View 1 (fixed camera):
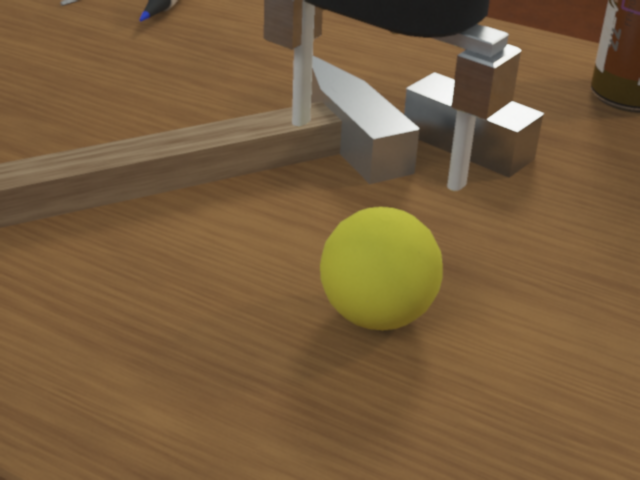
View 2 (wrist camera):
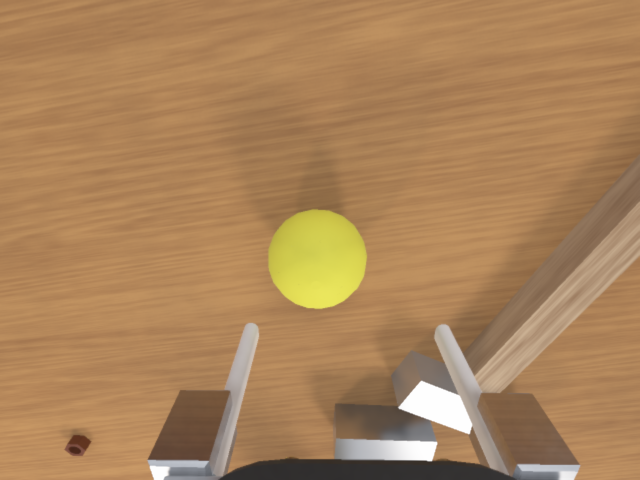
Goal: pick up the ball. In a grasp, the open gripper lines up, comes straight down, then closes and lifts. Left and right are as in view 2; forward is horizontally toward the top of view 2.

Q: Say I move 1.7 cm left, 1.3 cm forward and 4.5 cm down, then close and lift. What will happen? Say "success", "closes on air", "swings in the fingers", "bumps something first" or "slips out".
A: success

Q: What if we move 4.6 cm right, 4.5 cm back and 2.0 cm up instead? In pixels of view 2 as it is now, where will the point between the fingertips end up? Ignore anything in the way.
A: (450, 441)

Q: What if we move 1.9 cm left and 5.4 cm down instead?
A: (307, 267)

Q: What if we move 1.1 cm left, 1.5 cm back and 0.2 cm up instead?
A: (321, 360)

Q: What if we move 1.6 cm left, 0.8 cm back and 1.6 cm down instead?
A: (311, 320)
